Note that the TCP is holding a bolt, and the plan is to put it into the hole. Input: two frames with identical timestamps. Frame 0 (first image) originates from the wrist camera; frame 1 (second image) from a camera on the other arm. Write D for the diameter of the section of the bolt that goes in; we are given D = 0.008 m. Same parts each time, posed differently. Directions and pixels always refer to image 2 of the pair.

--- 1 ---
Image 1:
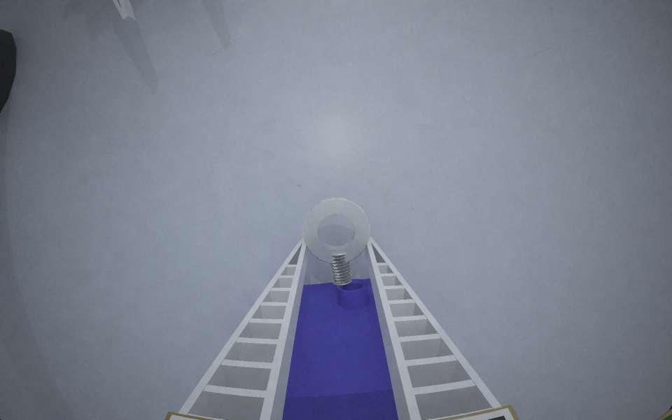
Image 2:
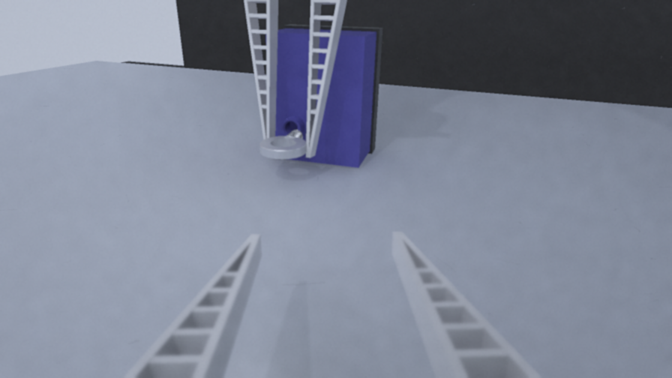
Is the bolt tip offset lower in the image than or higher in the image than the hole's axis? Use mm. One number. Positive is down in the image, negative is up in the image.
4.1

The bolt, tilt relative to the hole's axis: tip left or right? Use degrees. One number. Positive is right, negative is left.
0.0

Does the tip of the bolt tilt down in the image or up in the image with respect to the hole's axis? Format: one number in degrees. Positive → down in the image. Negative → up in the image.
0.0

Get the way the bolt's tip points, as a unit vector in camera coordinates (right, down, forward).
[0.28, -0.40, 0.87]

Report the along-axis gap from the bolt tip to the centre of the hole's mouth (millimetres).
0.1 mm

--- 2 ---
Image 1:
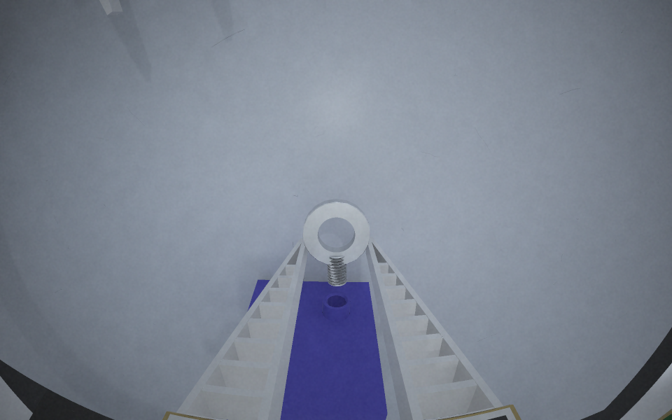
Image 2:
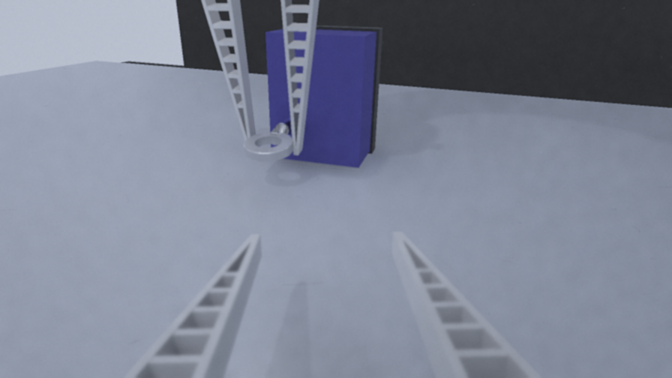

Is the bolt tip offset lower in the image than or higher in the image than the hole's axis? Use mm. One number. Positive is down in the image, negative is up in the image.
-3.2

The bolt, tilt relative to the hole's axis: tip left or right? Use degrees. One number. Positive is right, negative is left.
-1.9

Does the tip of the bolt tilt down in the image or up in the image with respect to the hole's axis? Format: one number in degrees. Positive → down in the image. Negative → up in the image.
-8.2

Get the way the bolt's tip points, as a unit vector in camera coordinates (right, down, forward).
[0.25, -0.53, 0.81]

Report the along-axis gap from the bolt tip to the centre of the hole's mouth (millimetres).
12.7 mm

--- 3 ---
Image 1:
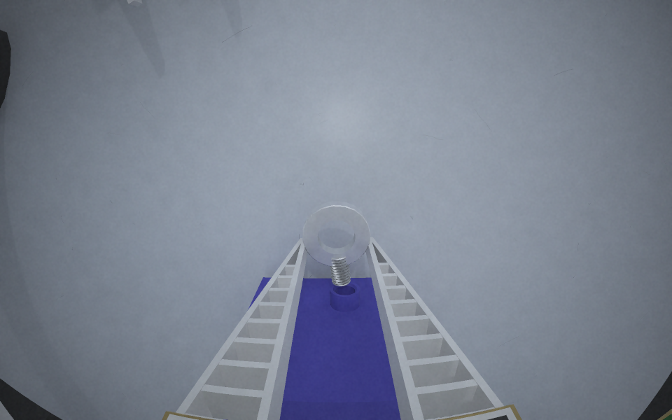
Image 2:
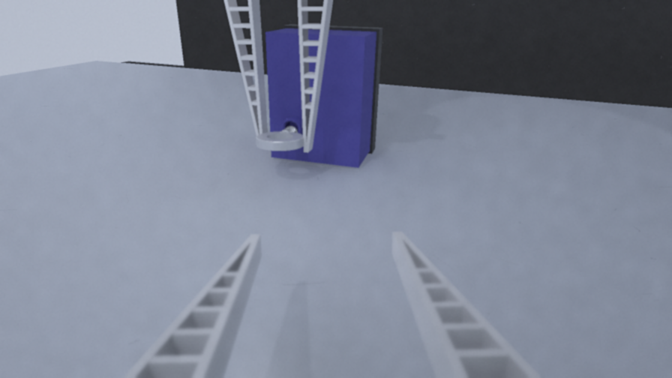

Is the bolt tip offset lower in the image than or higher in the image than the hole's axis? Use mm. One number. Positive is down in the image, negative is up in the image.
1.4

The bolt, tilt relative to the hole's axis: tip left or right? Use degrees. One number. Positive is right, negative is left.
-4.6

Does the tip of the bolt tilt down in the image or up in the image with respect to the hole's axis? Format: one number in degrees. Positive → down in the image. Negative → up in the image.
4.6

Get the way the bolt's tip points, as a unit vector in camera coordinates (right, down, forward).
[0.21, -0.34, 0.92]

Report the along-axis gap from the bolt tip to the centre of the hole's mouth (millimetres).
2.8 mm

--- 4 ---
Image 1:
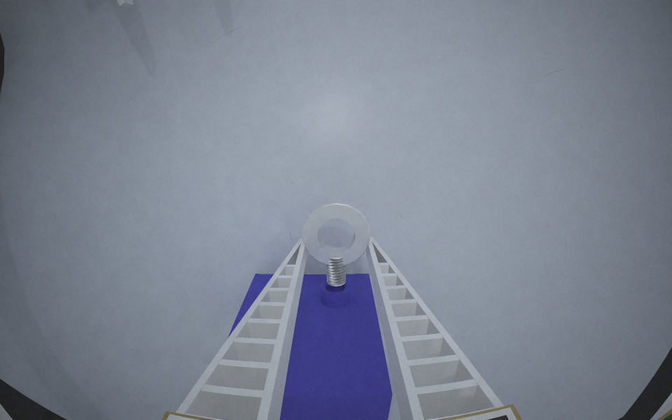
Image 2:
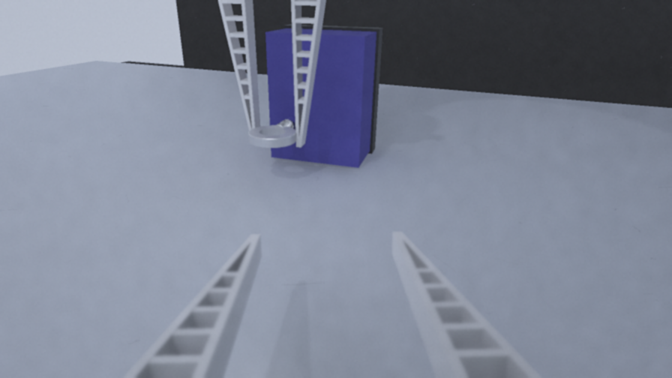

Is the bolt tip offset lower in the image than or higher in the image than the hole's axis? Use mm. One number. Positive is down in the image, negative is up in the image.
-2.8

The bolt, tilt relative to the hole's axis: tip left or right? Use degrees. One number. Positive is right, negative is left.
0.7

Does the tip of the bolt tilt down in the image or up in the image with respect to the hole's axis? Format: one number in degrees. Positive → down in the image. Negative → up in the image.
0.3

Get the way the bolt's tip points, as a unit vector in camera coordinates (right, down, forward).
[0.30, -0.40, 0.87]

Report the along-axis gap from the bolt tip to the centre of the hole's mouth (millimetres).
3.7 mm

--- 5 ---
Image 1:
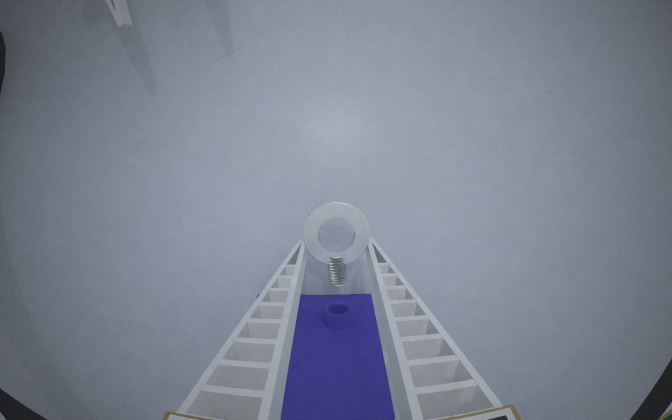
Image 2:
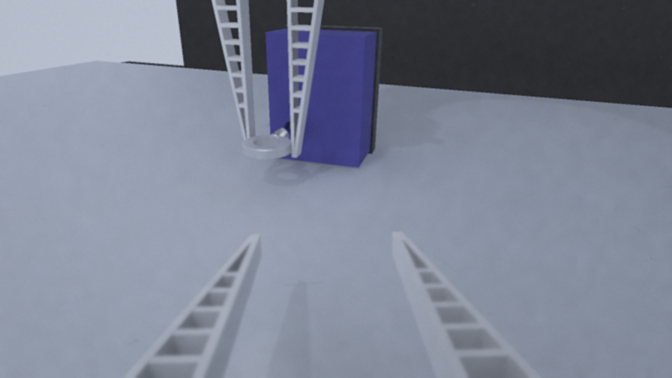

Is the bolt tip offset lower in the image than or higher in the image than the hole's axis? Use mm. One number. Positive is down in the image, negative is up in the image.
0.0

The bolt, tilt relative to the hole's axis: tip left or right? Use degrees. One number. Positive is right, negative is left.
0.0

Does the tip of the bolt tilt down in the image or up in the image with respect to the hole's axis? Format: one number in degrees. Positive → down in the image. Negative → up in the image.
0.0

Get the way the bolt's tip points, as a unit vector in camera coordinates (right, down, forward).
[0.28, -0.40, 0.87]

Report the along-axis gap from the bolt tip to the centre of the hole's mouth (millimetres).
13.0 mm

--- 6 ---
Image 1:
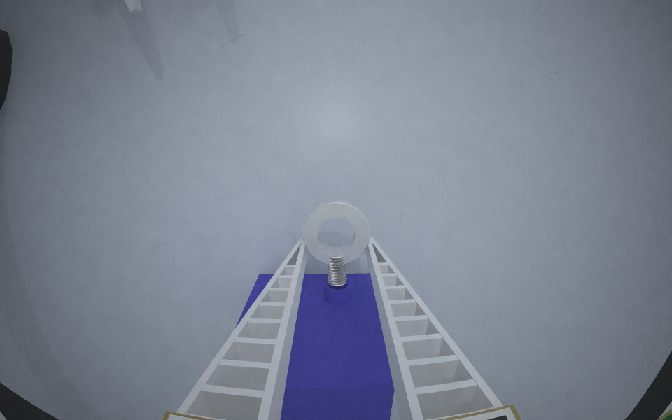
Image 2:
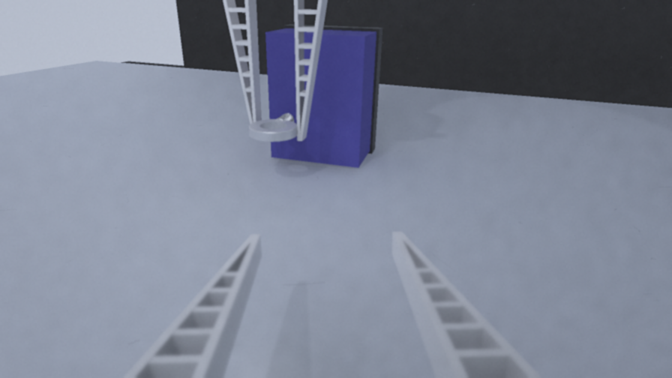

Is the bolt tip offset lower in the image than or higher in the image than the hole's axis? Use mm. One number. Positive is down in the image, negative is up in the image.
-6.8

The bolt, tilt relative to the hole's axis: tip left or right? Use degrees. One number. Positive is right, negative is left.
0.0

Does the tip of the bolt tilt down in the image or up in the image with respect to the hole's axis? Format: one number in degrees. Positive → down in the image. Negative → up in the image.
0.0

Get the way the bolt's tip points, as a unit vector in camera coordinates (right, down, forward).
[0.28, -0.40, 0.87]

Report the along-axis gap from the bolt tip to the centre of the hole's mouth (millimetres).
4.7 mm
